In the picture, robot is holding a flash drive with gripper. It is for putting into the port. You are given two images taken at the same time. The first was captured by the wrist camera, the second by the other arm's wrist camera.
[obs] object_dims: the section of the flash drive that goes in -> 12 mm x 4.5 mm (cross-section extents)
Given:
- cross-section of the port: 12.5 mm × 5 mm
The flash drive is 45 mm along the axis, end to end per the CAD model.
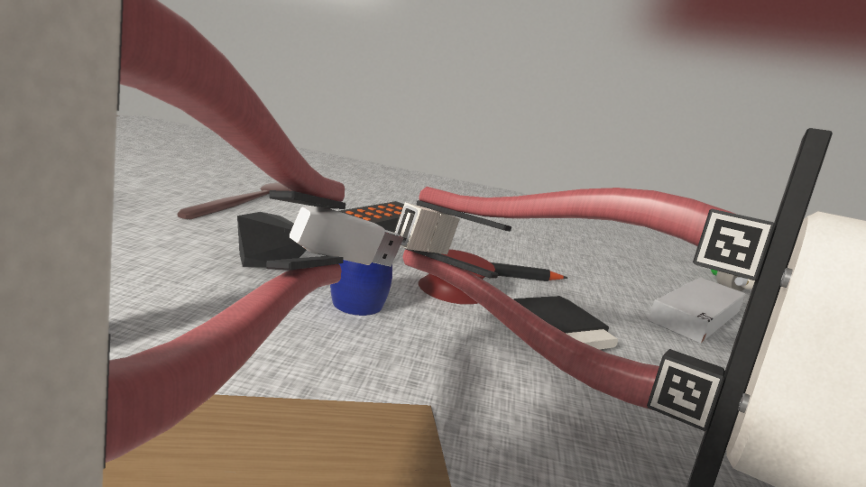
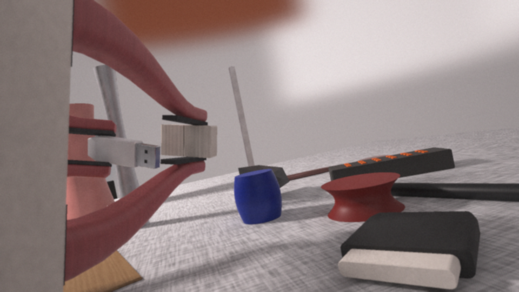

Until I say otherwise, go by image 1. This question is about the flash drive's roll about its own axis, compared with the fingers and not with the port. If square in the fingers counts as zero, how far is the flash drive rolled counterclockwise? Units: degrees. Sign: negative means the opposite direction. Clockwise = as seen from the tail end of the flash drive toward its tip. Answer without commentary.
-20
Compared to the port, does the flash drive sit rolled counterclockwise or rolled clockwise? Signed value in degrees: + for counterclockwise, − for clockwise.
-3
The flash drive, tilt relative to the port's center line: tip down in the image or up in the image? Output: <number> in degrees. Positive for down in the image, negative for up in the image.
5
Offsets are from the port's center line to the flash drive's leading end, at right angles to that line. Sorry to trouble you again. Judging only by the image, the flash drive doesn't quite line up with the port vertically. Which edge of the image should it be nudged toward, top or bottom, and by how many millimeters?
Top, 9.8 mm
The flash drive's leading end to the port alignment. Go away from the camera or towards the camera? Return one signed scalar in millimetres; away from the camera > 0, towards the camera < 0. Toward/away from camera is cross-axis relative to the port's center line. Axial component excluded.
-0.7
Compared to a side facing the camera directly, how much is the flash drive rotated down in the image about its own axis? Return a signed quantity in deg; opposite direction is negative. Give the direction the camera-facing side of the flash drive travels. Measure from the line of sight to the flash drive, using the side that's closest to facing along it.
12
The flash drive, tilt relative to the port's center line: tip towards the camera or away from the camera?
towards
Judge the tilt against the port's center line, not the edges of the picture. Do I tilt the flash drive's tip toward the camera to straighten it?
No.
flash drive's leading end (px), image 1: [393, 250]
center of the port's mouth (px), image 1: [405, 225]
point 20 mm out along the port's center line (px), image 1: [369, 218]
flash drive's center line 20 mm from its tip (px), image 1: [356, 239]
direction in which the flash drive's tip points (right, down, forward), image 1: [0.58, 0.18, 0.79]
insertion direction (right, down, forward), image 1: [0.57, 0.09, 0.81]
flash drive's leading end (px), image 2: [157, 157]
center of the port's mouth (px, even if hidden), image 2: [165, 139]
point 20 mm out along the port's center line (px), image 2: [132, 137]
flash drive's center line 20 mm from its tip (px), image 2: [126, 152]
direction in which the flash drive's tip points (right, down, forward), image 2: [0.95, 0.13, -0.29]
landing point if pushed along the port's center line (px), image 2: [163, 157]
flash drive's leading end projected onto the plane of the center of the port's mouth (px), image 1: [399, 250]
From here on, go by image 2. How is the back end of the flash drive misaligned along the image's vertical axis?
Tilted up
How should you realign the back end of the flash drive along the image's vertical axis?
Tilt it down
